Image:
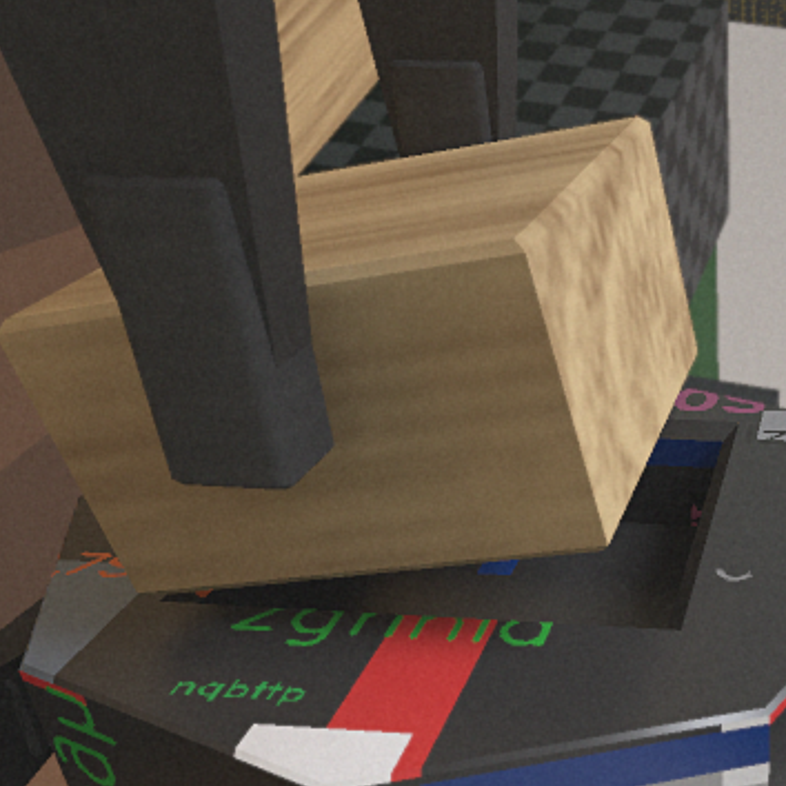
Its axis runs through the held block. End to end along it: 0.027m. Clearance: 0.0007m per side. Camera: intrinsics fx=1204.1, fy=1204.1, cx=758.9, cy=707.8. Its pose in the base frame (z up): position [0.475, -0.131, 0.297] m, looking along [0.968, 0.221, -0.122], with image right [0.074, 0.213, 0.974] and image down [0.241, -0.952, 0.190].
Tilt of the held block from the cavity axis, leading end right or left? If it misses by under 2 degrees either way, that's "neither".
Right
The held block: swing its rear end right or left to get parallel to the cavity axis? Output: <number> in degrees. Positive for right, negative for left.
10
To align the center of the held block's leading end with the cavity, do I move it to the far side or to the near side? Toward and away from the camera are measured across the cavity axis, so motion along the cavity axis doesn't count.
Far side
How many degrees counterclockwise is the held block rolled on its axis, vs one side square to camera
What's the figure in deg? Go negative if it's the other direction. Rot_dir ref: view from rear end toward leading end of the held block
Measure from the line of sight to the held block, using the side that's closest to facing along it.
-27
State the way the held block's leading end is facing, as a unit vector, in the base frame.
[0.76, -0.60, 0.25]
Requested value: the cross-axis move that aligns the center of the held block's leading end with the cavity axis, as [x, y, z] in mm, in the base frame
[5.2, 6.1, 0.2]
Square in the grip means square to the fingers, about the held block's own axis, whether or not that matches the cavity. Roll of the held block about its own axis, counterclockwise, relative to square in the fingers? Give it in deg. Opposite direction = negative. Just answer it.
0
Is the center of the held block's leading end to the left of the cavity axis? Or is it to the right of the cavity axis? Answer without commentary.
Left
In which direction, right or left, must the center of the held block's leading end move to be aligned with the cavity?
Right
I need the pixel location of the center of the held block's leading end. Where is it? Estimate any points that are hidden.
[450, 467]
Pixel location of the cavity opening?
[489, 499]
